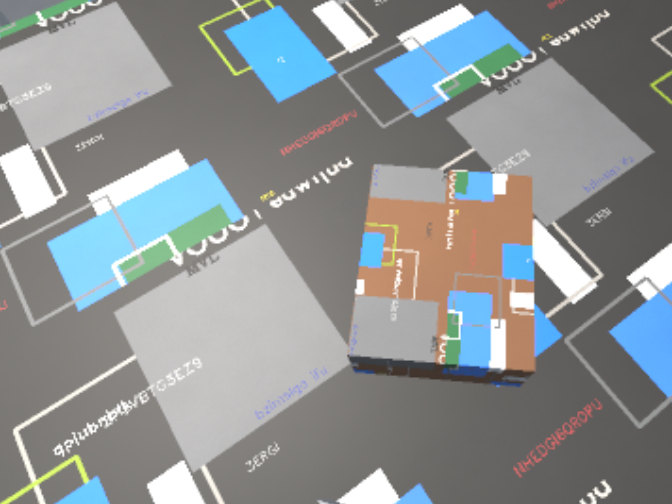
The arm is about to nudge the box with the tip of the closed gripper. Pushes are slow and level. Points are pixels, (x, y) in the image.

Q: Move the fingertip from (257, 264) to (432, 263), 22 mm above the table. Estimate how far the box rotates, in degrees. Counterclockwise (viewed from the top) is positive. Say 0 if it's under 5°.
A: 0
